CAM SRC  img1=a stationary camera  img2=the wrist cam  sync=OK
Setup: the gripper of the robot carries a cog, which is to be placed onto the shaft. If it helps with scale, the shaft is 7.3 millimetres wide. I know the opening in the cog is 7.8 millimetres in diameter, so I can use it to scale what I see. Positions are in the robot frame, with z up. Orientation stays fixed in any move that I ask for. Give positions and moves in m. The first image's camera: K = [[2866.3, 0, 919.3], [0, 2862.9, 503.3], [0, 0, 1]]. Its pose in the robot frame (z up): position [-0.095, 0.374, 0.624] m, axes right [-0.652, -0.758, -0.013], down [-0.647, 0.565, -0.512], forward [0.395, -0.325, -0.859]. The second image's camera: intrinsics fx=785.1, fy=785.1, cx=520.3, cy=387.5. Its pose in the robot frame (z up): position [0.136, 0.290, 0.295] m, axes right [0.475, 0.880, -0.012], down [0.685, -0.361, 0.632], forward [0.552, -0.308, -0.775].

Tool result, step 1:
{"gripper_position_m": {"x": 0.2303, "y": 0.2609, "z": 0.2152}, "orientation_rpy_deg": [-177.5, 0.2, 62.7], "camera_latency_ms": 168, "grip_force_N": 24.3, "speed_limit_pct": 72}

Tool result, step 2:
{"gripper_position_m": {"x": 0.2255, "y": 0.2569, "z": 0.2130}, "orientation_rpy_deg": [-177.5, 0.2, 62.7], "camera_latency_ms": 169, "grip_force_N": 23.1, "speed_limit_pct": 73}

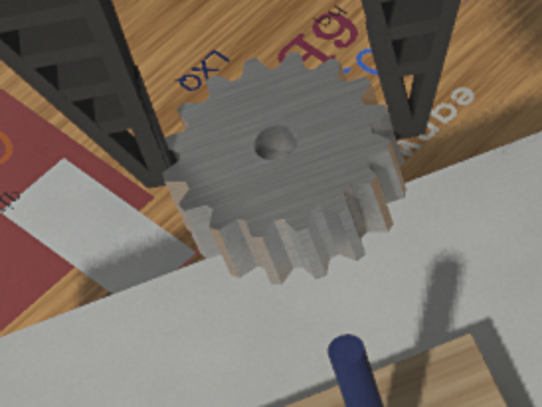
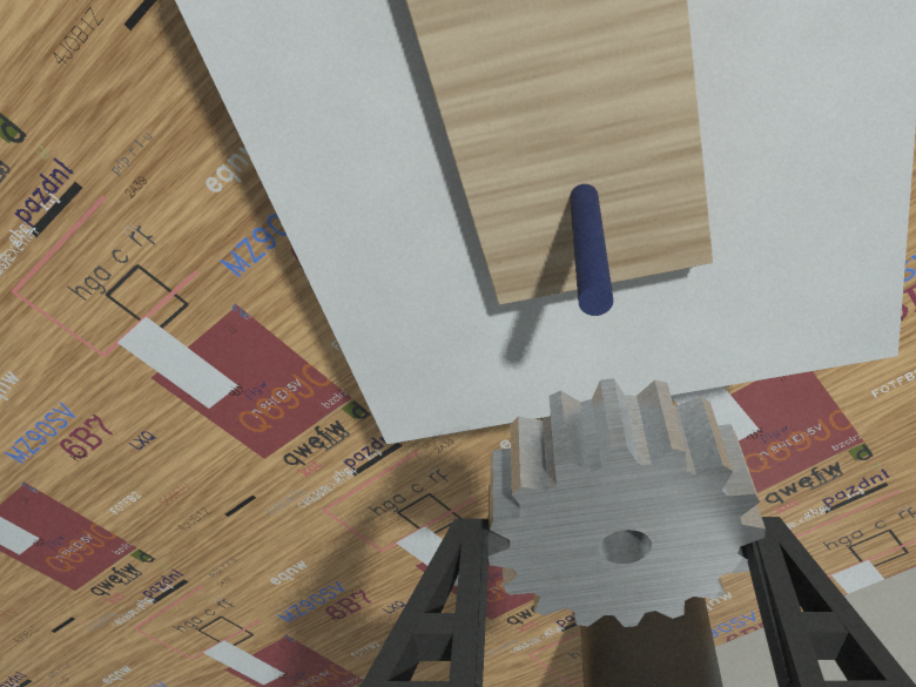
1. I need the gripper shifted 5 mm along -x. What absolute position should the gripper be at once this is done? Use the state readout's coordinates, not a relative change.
{"x": 0.2205, "y": 0.2569, "z": 0.2130}
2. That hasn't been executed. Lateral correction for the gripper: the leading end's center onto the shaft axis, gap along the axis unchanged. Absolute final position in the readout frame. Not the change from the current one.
{"x": 0.2216, "y": 0.2586, "z": 0.2130}
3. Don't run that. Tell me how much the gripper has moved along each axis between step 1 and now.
{"x": -0.0048, "y": -0.0040, "z": -0.0022}
